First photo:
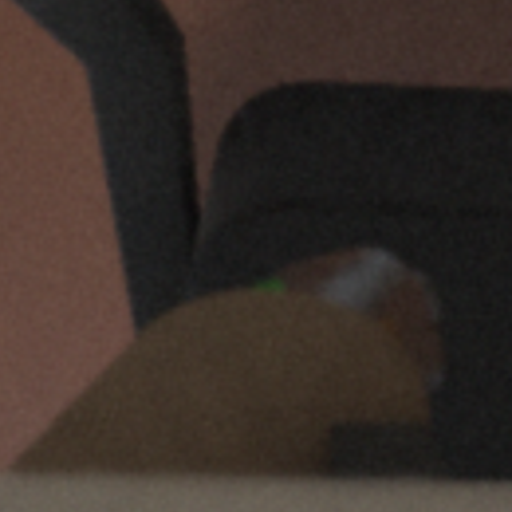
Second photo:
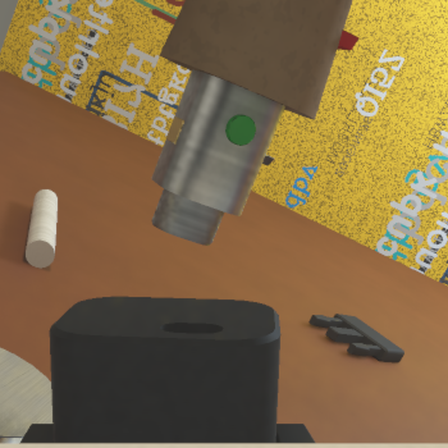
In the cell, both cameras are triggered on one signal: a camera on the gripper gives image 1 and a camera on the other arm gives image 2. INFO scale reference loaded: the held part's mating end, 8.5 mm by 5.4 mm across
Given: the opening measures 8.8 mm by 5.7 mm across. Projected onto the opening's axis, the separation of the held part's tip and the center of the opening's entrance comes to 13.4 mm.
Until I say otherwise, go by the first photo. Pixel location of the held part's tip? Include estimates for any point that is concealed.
(380, 308)
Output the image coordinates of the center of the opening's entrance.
(360, 291)
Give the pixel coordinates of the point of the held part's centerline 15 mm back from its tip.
(287, 392)
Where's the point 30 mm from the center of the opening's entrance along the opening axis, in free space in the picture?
(356, 476)
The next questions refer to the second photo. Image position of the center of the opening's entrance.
(191, 328)
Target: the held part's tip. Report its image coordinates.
(181, 234)
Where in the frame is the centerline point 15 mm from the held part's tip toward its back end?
(225, 121)
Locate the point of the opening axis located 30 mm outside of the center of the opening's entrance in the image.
(194, 100)
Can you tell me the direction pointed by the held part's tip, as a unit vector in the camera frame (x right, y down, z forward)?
[-0.36, 0.89, 0.28]
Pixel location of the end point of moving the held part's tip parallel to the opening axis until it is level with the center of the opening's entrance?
(180, 335)
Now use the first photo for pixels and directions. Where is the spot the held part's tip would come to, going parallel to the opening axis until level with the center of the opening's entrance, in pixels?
(380, 238)
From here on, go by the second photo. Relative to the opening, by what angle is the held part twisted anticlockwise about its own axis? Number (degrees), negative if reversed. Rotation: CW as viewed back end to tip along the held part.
+23
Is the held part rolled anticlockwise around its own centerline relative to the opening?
yes
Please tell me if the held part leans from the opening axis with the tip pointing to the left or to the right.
left
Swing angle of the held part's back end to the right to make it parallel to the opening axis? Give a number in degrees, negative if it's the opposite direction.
-21
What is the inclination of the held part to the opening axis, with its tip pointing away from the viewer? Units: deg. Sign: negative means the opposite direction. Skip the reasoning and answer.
+1
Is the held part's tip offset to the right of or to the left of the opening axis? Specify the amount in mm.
1.6 mm left
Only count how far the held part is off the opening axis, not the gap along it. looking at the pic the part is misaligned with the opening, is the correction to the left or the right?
to the right
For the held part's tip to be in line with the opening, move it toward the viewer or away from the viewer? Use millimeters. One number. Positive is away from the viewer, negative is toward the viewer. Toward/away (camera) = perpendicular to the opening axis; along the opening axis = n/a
+3.9
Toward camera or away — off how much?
3.9 mm toward the camera.
